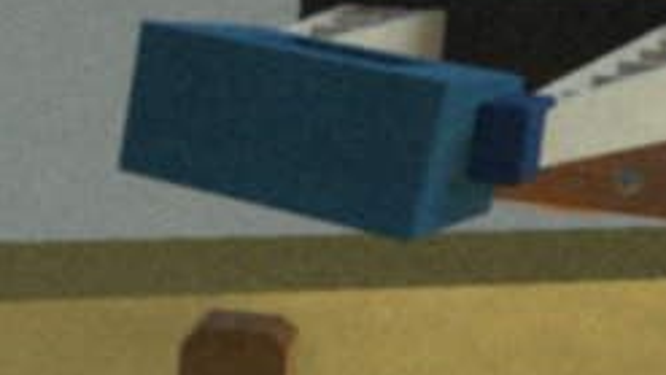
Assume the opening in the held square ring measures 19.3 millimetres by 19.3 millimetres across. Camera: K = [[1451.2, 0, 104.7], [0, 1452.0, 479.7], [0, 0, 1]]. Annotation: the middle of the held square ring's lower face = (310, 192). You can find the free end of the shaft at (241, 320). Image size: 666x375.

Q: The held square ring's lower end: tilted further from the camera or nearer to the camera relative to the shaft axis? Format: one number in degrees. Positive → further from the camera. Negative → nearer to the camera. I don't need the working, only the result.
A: -1
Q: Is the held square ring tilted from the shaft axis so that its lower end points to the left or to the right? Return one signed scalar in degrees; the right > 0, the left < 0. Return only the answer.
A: -7
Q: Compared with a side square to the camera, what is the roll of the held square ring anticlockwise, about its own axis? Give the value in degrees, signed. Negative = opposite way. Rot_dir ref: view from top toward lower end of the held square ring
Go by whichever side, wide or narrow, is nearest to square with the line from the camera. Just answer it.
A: -19
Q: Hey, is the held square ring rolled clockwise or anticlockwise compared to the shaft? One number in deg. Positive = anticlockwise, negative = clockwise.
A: -15
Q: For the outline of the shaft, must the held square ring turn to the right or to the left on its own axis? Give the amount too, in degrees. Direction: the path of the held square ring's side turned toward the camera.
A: 15 deg right
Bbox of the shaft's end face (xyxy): [199, 308, 282, 333]
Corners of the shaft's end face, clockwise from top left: (211, 308), (282, 314), (273, 333), (199, 326)
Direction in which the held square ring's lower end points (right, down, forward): [-0.16, 0.92, 0.36]
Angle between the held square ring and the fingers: 86 deg
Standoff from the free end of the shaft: 15.9 mm
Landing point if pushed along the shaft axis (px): (299, 321)
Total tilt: 7 deg
